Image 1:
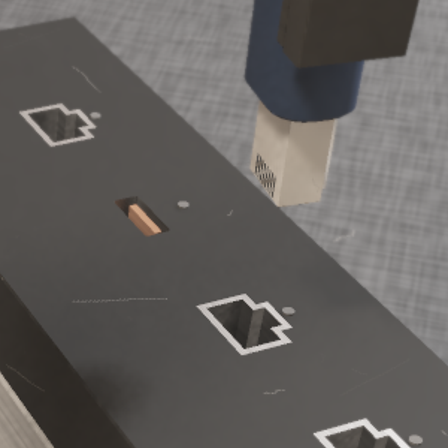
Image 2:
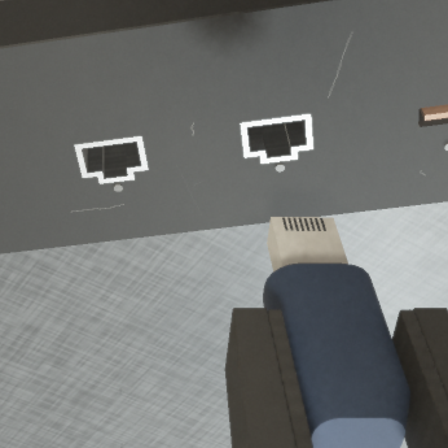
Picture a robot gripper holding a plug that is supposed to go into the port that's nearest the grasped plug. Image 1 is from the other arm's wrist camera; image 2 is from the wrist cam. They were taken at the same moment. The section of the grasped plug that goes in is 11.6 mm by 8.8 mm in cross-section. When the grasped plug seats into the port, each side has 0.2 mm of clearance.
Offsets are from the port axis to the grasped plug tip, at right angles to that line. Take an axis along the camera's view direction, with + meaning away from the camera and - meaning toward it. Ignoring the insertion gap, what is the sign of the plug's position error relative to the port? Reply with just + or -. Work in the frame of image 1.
+
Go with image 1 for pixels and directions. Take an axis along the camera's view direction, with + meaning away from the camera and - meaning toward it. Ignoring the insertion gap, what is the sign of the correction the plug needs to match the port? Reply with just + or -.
-
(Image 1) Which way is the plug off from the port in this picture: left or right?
right
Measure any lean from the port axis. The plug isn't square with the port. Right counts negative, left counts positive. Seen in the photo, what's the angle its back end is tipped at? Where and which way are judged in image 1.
2°
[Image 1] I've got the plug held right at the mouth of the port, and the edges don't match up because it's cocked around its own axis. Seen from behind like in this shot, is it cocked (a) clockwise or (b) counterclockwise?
a
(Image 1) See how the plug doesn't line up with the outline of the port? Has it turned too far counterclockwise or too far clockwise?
clockwise
